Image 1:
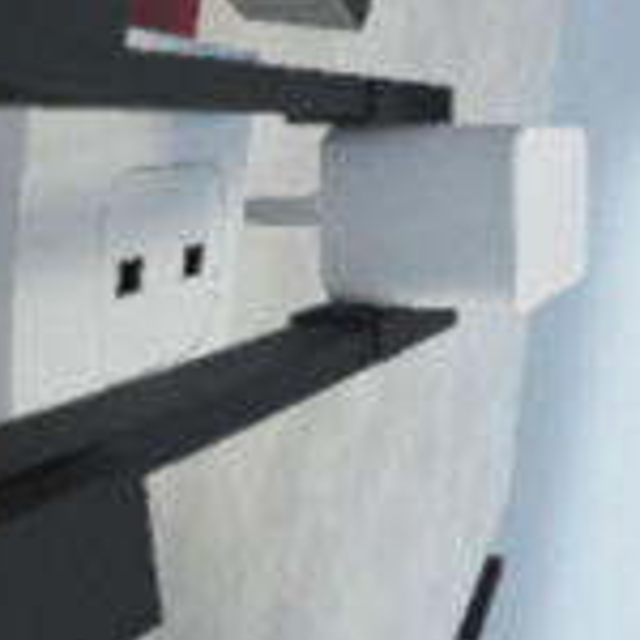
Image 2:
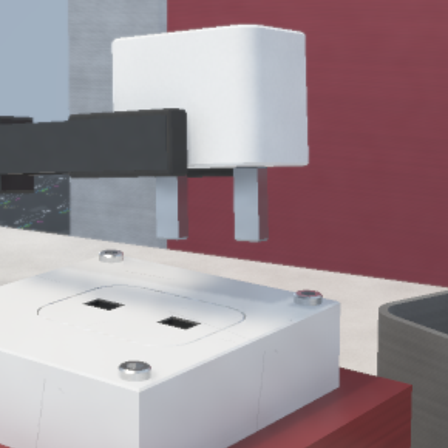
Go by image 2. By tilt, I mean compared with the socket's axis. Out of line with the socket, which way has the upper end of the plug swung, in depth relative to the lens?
Away from the lens
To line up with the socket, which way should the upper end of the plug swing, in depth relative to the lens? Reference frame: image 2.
Toward the lens
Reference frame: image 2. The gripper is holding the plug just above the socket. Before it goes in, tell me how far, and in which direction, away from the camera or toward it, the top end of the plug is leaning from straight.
12 degrees, away from the camera
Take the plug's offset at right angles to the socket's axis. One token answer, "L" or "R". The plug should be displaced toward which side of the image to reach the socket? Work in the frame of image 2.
L
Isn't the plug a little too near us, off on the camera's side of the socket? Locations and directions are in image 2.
No
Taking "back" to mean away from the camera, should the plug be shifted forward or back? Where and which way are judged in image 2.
forward
